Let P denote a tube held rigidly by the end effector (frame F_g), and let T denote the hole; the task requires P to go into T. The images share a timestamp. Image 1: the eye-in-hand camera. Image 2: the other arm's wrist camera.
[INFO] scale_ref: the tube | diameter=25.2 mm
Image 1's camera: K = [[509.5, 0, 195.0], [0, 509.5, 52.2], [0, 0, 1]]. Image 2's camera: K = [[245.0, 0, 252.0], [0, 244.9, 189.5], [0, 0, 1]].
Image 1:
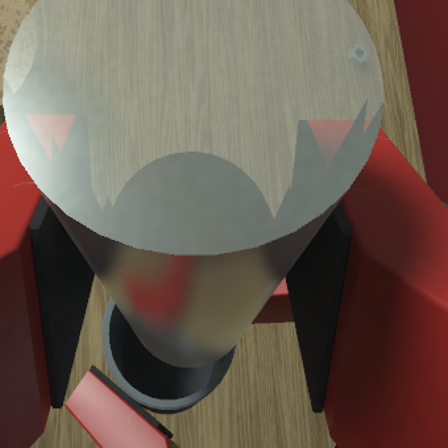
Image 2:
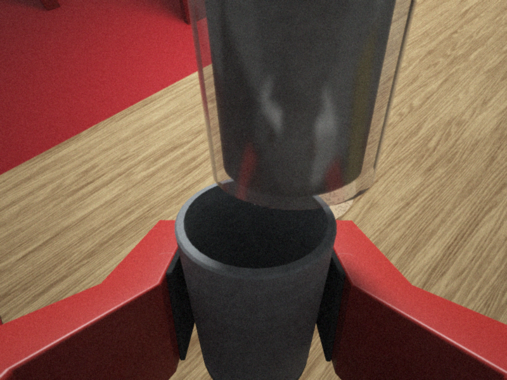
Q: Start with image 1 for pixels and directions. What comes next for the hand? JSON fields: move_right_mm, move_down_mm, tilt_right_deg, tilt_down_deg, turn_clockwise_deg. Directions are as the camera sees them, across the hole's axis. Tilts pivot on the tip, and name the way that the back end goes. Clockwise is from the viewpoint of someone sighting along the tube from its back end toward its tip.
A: {"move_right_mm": -3.9, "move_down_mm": 4.2, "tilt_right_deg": 2, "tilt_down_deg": -1, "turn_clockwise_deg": 0}
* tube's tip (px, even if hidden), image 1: (189, 297)
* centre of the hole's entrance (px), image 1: (169, 327)
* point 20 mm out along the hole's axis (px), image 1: (170, 310)
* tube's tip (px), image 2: (289, 170)
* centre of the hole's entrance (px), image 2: (255, 212)
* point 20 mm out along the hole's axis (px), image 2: (255, 102)
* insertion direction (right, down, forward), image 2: [0.01, 0.85, 0.52]
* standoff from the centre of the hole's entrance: 9 mm
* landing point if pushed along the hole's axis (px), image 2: (286, 215)
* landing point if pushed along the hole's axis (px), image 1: (187, 306)
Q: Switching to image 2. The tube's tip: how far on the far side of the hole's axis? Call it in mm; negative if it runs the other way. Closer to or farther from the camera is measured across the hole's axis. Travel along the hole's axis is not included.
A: 0
